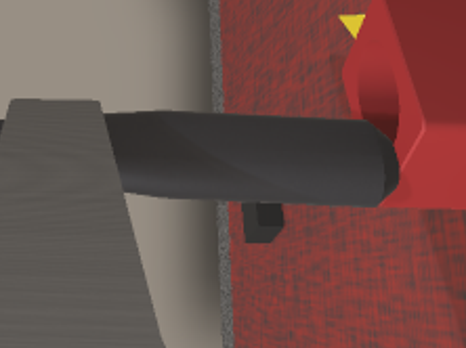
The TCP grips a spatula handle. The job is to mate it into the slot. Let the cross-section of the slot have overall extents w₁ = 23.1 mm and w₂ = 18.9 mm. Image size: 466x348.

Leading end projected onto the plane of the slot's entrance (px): [391, 164]
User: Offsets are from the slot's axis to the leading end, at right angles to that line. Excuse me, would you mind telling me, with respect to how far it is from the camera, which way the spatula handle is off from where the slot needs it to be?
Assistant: Too near the camera
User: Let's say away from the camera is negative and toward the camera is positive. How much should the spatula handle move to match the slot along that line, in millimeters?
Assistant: -5.5 mm
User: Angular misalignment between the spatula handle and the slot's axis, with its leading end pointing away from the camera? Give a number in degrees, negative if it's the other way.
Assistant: +1
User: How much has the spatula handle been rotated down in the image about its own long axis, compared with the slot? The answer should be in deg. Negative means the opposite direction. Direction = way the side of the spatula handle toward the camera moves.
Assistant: -1
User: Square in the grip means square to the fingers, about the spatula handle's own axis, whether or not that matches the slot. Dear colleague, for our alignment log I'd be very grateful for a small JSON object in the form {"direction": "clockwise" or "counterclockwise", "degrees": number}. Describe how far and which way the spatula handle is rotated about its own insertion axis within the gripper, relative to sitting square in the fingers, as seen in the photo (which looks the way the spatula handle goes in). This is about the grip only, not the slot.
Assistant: {"direction": "clockwise", "degrees": 16}
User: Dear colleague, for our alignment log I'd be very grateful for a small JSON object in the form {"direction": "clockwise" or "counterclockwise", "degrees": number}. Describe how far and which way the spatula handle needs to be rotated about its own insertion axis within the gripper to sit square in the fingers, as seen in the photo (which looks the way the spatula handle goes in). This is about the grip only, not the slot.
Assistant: {"direction": "counterclockwise", "degrees": 16}
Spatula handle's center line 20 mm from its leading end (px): [283, 159]
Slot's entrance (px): [377, 96]
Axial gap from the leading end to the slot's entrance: 0.2 mm
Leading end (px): [389, 164]
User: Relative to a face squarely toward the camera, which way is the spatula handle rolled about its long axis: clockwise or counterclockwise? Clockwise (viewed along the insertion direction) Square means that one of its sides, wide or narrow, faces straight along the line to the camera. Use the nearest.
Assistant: Counterclockwise
